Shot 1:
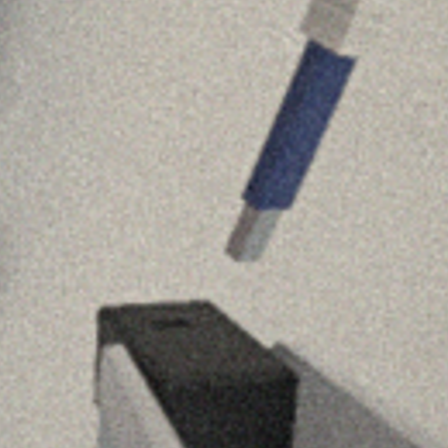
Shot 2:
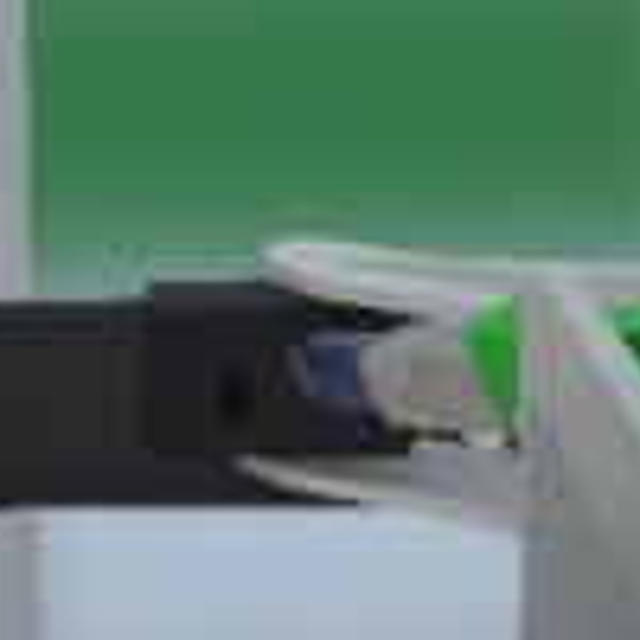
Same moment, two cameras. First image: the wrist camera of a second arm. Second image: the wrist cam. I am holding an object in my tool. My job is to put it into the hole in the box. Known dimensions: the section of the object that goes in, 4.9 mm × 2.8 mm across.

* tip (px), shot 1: [241, 256]
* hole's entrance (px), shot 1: [171, 323]
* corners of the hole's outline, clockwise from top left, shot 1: [149, 321], [185, 319], [193, 326], [156, 328]
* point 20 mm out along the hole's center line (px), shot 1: [178, 184]
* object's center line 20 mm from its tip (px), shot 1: [301, 123]
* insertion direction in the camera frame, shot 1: [-0.01, 0.97, 0.24]
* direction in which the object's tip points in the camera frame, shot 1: [-0.29, 0.84, 0.45]
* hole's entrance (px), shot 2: [236, 397]
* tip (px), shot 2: [304, 368]
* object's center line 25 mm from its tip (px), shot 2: [379, 372]
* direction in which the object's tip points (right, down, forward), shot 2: [-0.27, 0.14, 0.95]
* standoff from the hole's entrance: 12 mm
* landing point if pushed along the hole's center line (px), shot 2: [302, 342]
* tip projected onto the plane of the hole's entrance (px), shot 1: [235, 338]
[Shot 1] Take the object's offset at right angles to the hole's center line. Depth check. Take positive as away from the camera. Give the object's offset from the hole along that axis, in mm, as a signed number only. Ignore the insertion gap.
-5
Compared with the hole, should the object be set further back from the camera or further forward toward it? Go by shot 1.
Further back
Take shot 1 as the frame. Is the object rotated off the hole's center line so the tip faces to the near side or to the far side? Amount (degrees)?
11° to the far side
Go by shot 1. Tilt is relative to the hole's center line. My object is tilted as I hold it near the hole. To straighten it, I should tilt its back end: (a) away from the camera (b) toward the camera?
a
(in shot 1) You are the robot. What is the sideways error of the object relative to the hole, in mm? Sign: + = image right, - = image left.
+9 mm
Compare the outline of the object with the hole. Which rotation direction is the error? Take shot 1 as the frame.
Counterclockwise
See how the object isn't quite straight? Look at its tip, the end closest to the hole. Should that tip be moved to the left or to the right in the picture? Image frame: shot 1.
Right
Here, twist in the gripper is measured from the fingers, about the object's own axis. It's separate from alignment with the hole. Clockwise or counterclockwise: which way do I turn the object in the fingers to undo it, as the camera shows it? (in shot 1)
clockwise
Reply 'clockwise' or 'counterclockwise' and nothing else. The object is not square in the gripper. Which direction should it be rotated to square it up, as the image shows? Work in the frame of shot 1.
clockwise
